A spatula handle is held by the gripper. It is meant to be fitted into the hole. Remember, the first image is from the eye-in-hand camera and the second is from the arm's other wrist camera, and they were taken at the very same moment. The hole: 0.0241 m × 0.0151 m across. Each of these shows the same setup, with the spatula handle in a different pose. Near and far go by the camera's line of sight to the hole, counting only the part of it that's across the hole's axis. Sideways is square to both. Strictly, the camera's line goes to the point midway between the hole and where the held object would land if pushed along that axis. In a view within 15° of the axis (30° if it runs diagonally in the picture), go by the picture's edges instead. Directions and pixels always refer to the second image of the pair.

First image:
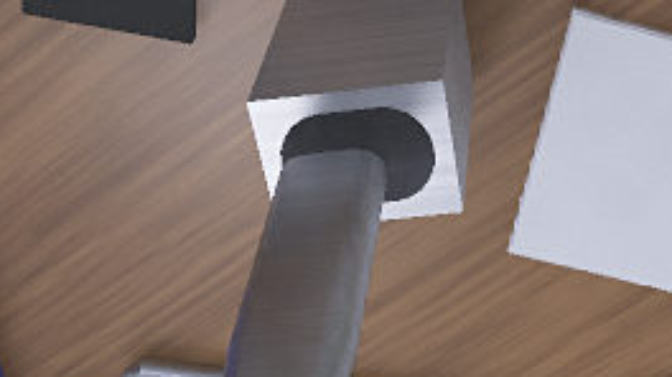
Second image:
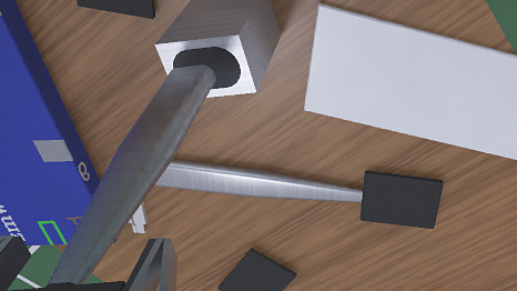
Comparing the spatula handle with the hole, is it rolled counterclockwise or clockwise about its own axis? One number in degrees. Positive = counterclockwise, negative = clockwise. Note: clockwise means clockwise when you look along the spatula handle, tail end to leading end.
0
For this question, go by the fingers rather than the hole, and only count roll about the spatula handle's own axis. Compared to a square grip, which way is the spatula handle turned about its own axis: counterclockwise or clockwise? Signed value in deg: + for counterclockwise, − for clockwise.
+7
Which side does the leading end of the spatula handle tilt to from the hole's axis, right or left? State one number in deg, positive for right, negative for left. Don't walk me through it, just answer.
0
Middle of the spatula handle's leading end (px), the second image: (195, 71)
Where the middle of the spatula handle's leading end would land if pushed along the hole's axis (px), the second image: (198, 67)

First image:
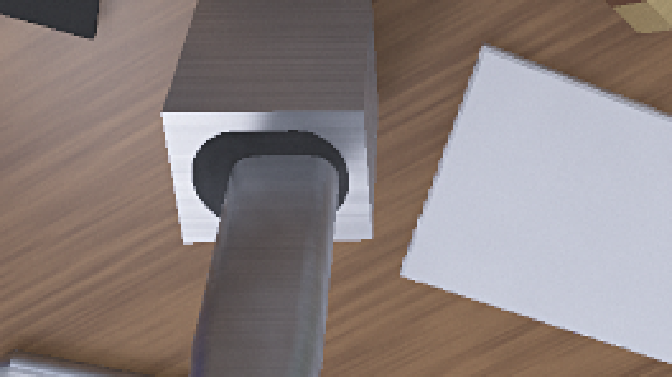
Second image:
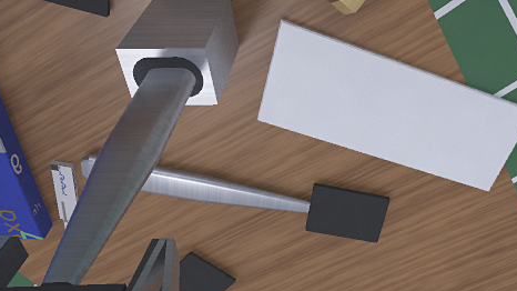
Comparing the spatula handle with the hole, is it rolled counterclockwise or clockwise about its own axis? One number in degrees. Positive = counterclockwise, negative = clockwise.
0
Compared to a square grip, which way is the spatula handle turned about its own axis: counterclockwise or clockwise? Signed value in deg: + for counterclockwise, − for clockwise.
0
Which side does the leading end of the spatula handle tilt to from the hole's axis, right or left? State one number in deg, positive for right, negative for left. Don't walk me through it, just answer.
0
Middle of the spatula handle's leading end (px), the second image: (174, 73)
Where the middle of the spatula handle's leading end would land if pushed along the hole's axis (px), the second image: (174, 72)

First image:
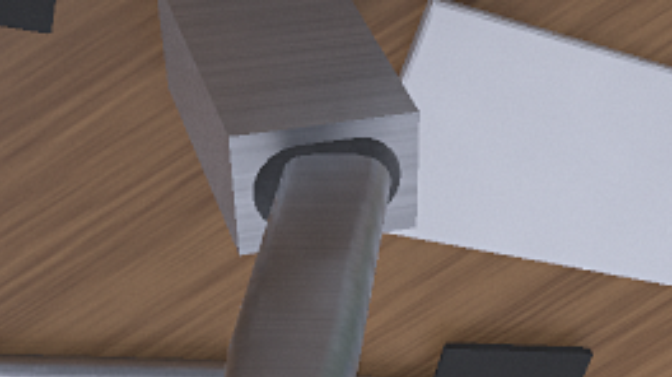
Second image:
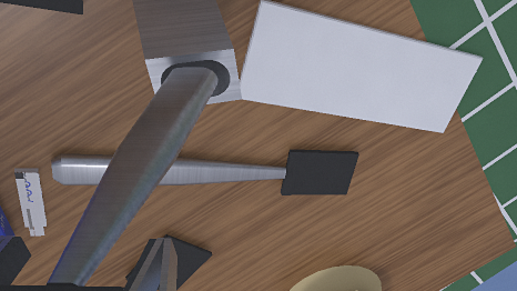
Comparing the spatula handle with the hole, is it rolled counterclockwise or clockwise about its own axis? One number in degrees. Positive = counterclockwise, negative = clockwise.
+2
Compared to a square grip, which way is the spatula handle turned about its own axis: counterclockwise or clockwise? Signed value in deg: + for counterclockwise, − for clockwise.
0
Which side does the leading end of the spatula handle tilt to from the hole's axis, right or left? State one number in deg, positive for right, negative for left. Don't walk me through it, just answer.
+22
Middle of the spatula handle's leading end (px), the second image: (197, 73)
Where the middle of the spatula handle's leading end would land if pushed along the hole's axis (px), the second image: (195, 67)

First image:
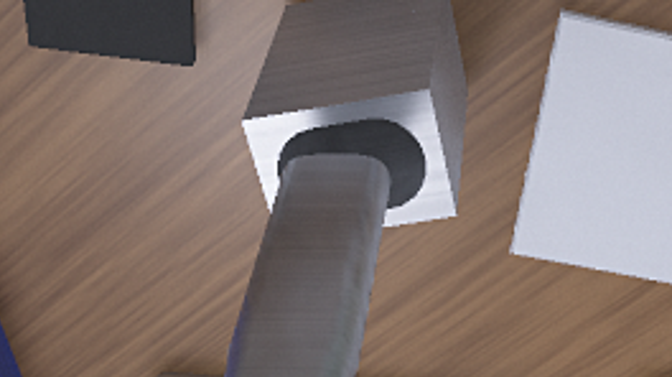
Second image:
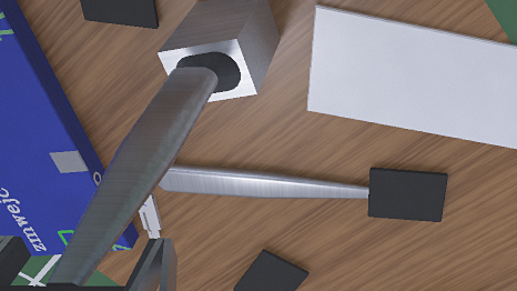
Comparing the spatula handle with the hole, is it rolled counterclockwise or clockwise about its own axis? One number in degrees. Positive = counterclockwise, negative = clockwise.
-10
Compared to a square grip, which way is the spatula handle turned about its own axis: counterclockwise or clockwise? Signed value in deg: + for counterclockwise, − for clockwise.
+1
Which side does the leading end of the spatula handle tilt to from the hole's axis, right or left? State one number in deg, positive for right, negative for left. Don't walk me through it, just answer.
0
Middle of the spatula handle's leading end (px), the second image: (197, 73)
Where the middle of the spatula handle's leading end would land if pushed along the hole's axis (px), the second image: (203, 62)
